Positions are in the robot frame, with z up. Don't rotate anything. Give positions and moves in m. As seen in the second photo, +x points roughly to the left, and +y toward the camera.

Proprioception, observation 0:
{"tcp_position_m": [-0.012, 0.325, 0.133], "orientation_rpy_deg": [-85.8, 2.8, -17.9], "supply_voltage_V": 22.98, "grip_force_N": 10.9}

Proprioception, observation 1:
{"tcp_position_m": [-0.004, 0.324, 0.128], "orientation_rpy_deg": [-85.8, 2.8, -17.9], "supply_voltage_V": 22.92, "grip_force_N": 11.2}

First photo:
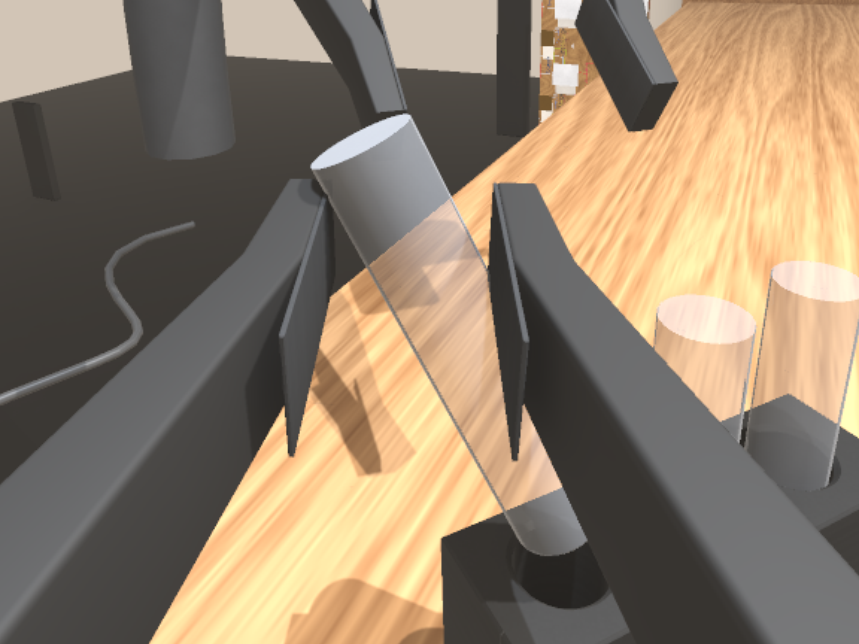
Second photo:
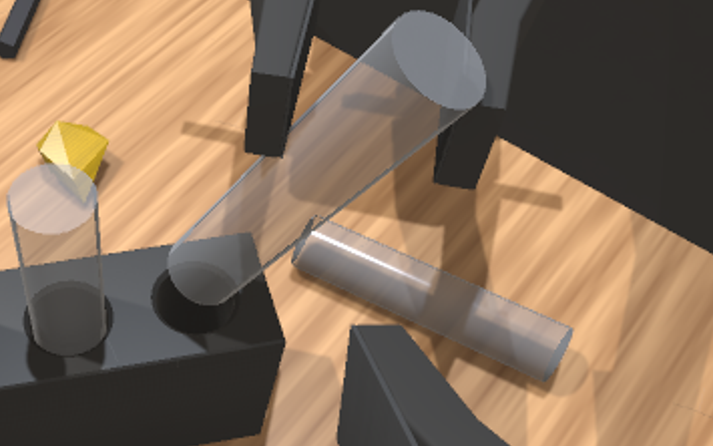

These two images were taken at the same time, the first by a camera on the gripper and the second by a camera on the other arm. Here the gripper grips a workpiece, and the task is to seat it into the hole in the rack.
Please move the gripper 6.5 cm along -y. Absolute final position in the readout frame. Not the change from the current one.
[-0.004, 0.259, 0.128]
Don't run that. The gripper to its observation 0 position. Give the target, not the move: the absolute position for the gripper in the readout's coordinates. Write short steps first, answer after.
Now at [-0.004, 0.324, 0.128]
Move by [-0.008, 0.001, 0.005]
x: -0.004 - 0.008 = -0.012
y: 0.324 + 0.001 = 0.325
z: 0.128 + 0.005 = 0.133
So: [-0.012, 0.325, 0.133]
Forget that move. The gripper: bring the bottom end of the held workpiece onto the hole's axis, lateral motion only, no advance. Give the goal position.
[-0.003, 0.324, 0.128]
